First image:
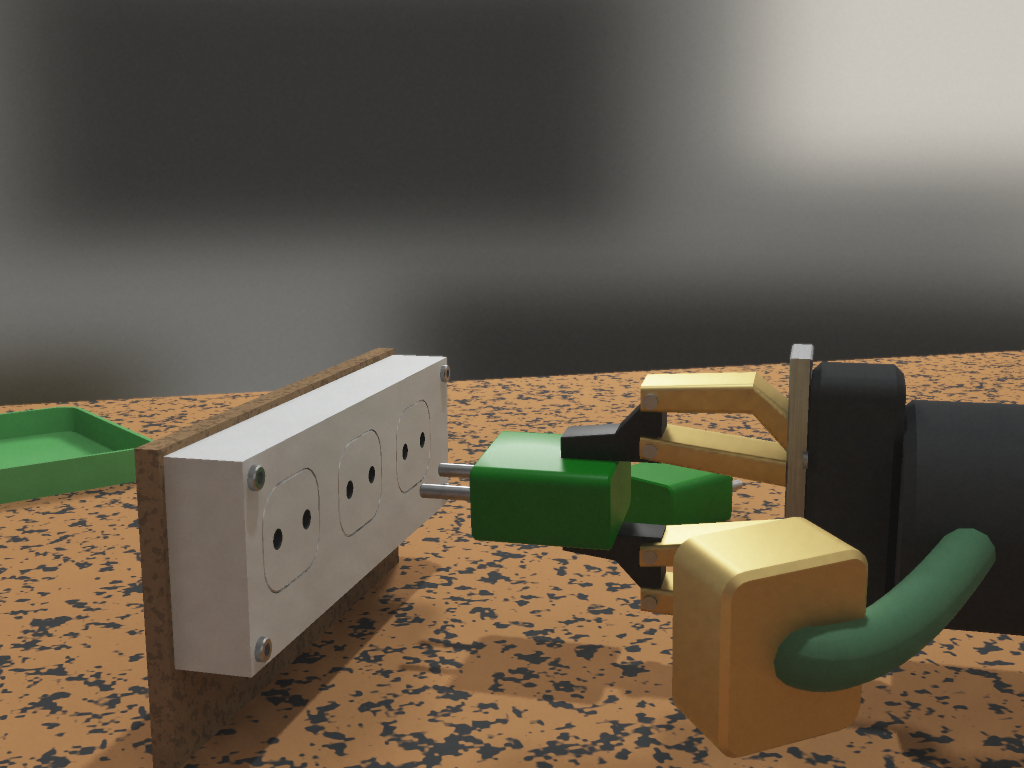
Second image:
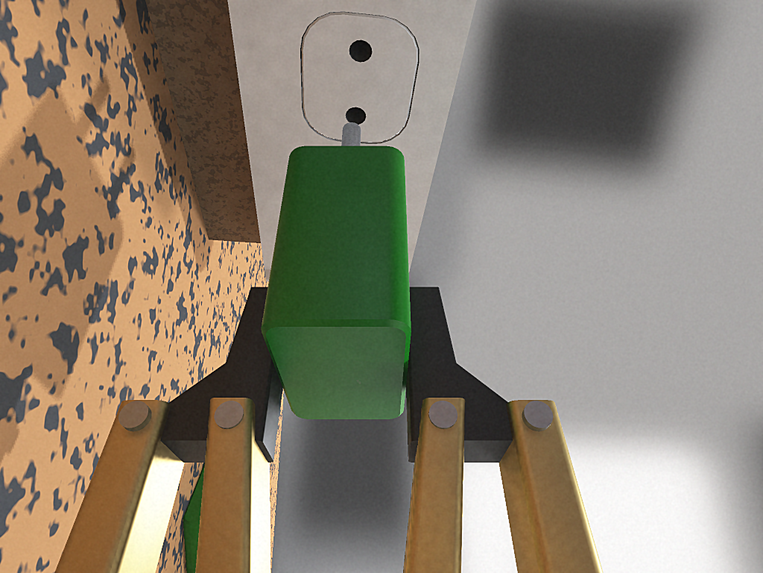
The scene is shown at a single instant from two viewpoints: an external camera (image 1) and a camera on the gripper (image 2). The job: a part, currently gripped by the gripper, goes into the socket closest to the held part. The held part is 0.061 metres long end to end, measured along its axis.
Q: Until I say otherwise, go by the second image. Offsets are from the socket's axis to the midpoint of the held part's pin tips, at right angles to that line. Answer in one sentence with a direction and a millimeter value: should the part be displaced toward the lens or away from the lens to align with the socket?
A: It should be displaced 7.9 mm toward the lens.
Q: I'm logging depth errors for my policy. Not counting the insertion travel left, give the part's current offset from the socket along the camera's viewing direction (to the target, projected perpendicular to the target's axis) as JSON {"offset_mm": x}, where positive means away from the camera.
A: {"offset_mm": 7.9}
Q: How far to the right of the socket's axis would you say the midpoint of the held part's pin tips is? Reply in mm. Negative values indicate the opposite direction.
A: -0.2
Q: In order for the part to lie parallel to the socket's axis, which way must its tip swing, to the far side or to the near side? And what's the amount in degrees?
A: 0°
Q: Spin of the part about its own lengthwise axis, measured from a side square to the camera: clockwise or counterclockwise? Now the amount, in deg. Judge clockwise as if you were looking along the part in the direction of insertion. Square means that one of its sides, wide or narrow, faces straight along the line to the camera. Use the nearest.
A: counterclockwise, 5°
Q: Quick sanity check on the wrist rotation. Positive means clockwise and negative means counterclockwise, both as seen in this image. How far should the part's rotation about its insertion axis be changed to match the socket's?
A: 6°
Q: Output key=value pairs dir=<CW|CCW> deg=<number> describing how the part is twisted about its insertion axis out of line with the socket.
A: dir=CCW deg=6
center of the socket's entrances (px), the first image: [361, 482]
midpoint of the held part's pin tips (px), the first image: [430, 479]
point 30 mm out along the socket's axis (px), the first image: [452, 488]
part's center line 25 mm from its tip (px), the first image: [506, 484]
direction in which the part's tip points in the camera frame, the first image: [-0.97, -0.04, 0.25]
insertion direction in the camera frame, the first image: [-0.97, -0.04, 0.25]
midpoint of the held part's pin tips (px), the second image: [353, 160]
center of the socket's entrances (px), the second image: [358, 85]
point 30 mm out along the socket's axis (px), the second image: [354, 160]
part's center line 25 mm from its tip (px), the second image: [349, 233]
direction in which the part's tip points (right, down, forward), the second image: [0.00, -0.81, 0.58]
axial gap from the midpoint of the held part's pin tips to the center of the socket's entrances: 20.4 mm
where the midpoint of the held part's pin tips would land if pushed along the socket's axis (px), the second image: [356, 111]
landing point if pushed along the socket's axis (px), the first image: [369, 476]
